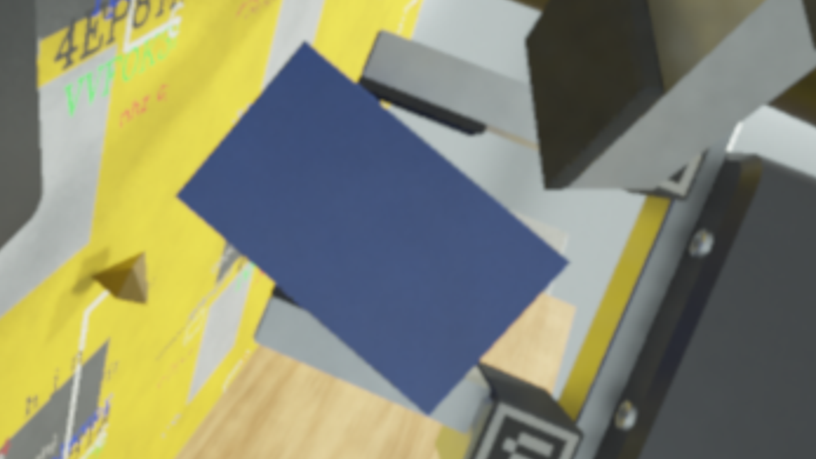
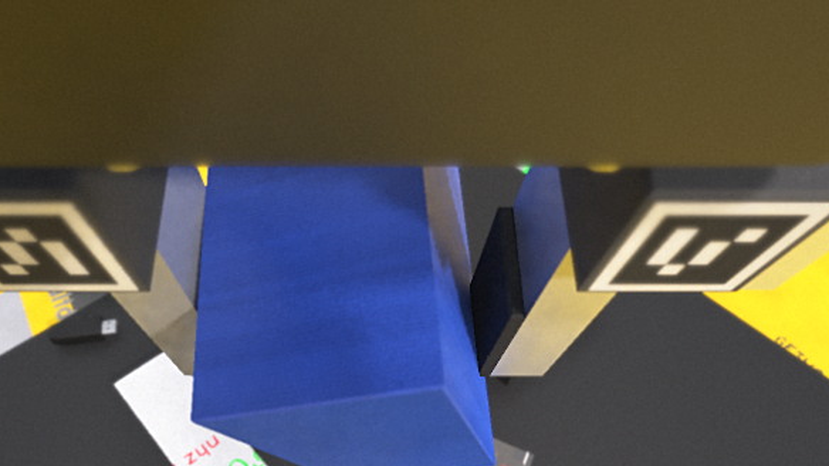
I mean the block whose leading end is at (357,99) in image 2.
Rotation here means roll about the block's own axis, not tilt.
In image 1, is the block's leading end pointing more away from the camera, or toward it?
toward

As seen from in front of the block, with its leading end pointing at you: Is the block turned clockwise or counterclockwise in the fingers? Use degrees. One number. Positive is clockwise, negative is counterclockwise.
+18
